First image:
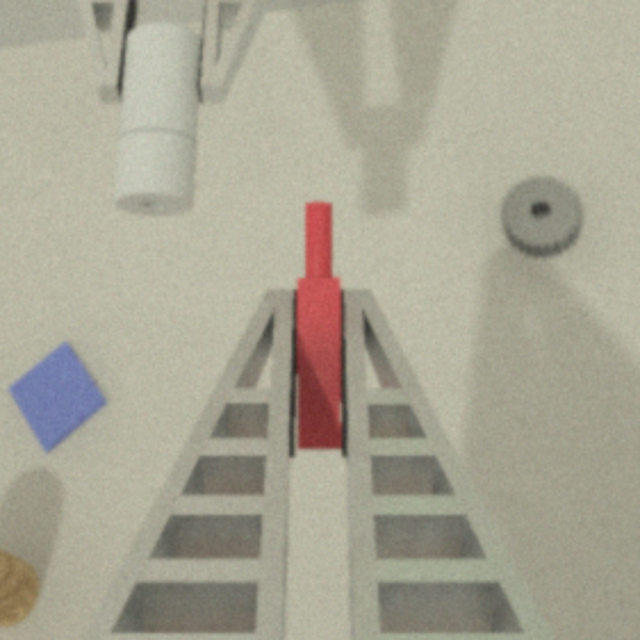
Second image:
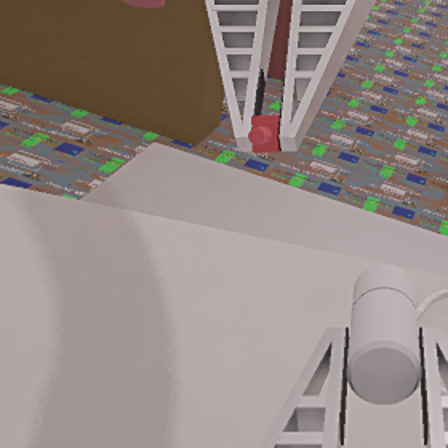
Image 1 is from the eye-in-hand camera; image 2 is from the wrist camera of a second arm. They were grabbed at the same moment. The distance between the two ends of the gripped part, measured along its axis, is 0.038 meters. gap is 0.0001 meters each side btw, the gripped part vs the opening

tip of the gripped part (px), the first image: (318, 203)
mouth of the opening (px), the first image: (153, 205)
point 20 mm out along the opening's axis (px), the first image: (146, 303)
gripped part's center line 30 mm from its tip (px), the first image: (318, 392)
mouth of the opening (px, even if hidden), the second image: (383, 291)
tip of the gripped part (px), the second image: (256, 136)
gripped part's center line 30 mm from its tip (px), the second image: (273, 132)
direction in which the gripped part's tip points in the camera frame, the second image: [0.00, 0.10, -0.99]
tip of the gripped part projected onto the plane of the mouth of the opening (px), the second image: (248, 149)
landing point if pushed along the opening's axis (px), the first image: (318, 136)
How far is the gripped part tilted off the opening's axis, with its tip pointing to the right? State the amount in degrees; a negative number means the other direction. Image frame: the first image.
-1
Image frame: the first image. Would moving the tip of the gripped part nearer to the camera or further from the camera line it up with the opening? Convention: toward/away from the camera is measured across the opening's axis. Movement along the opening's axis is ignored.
further
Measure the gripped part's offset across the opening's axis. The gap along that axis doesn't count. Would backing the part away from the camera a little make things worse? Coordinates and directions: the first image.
No
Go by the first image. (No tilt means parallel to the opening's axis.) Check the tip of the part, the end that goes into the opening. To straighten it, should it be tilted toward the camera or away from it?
Away from it
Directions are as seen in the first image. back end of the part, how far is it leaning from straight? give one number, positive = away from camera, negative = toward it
+13°
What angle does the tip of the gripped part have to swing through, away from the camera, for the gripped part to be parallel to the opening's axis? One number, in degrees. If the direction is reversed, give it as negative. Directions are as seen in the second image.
13
